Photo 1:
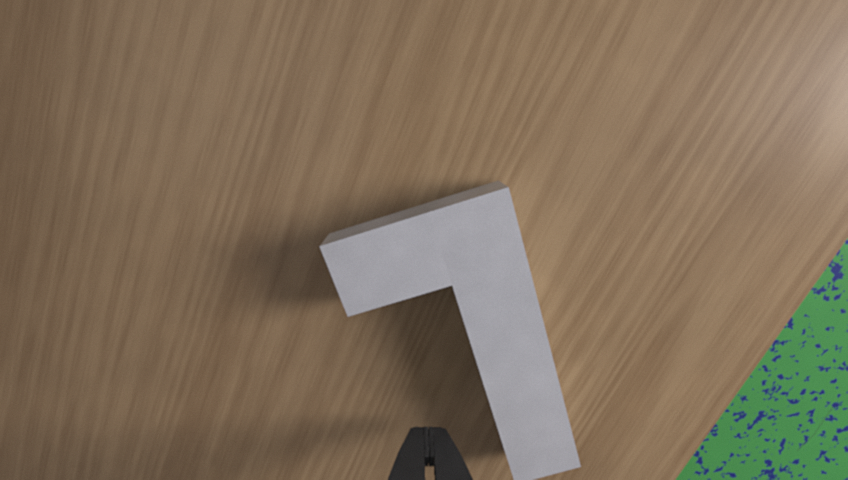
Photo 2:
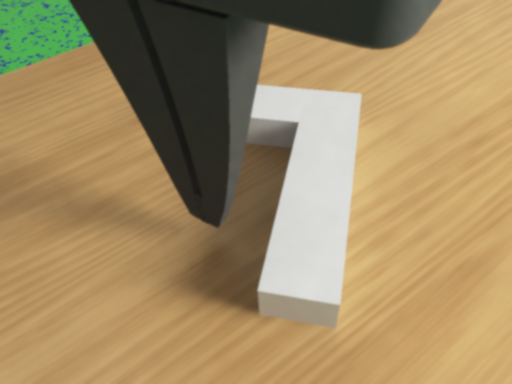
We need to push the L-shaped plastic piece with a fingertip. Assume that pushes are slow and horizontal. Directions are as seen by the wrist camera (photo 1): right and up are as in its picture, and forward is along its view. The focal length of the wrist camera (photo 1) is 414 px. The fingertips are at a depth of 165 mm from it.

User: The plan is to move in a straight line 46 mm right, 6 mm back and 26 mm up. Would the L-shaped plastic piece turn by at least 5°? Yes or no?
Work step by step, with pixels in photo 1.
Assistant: The push goes from [427, 431] to [548, 370].
In photo 1, it goes mostly right.
The center of mass is at [479, 321].
The push's line passes below the center of mass.
Pushing right, below the center of mass, turns it counterclockwise.
Answer: Yes

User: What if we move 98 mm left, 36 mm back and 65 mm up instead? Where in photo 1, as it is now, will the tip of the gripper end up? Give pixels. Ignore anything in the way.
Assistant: [111, 275]
